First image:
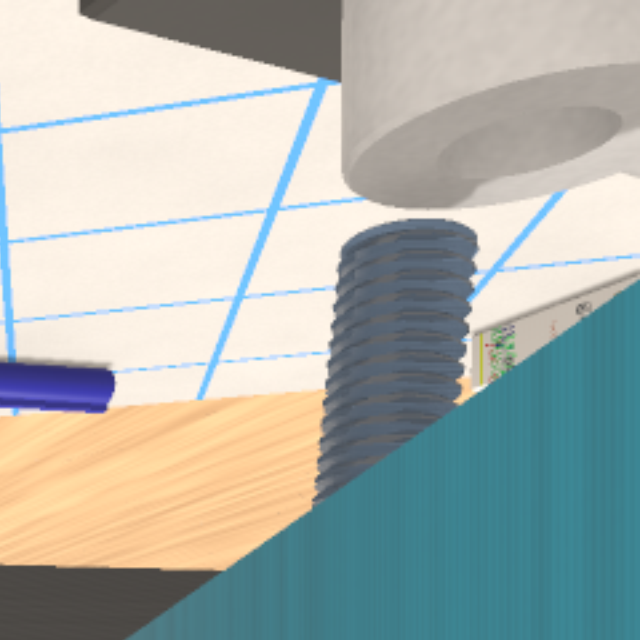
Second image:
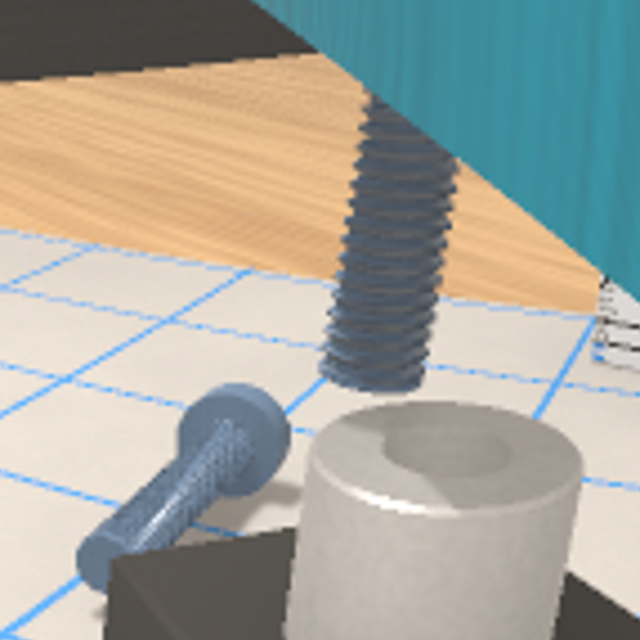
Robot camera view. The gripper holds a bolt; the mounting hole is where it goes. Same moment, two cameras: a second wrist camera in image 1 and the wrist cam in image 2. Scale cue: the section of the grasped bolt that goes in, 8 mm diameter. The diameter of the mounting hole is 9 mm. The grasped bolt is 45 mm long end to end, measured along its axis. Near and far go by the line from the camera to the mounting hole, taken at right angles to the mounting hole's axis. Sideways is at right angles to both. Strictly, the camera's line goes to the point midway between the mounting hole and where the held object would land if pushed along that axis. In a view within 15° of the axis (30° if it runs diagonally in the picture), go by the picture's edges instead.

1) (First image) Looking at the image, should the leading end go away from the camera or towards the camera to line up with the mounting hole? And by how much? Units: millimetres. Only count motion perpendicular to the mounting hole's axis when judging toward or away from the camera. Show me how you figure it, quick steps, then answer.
The first image: leading end at (408, 243), mounting hole at (526, 144)
The second image: leading end at (369, 378), mounting hole at (447, 450)
Let g be the gap along the axis, d the offset away from the first image's camera, and s the offset to the right in the first image
s ≈ -6.1 mm
In the first image it looks 4.4 mm out along the axis: 0.93 g + 0.36 d + 0.01 s = 4.4
In the second image it looks -6.3 mm across the axis (right is positive): -1.0 d + 0.01 s = -6.3
Solving: g = 2.4 mm, d = 6.2 mm
Answer: 6.2 mm towards

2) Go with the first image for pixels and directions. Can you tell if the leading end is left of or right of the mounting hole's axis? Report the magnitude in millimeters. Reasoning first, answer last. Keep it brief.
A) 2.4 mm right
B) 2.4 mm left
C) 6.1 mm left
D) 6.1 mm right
Leading end at (408, 243), mounting hole at (526, 144)
Gap along the axis ≈ 2.4 mm
Pushed straight in, it lands at (408, 206)
Its miss has a component of 120.3 px left
Scale that way ≈ 19.65 px/mm
Offset = 120.3 / 19.65 = 6.1 mm
Answer: C

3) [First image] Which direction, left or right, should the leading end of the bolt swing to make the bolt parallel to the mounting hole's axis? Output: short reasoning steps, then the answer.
Leading end at (408, 243)
10 mm back along its center line: (391, 395)
If it were straight, that would be at (407, 398)
The difference has a component of 15.9 px left
At about 18.13 px/mm, that's 15.9 / 18.13 = 0.9 mm
Its rear end leans asin(0.9 / 10) = 5° that way, so its leading end points right
Answer: left

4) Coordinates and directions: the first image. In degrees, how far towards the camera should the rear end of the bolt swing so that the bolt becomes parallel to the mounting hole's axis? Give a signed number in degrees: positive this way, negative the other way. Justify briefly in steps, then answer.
If it were straight, the bolt would be seen about 71° from end-on
It's seen about 66° from end-on
Its rear end leans 71 - 66 = 5° towards the camera, so its leading end points away from the camera
Answer: -5
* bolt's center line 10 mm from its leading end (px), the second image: (395, 239)
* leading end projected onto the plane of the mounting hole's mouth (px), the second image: (365, 410)

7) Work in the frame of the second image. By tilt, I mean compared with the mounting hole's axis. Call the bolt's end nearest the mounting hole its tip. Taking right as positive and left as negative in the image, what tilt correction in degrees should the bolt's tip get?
5°

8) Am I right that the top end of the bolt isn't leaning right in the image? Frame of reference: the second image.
No

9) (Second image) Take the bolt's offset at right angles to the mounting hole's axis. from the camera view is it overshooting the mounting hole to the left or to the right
to the left

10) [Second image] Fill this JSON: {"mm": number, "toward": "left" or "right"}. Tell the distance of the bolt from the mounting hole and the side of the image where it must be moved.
{"mm": 6.1, "toward": "right"}
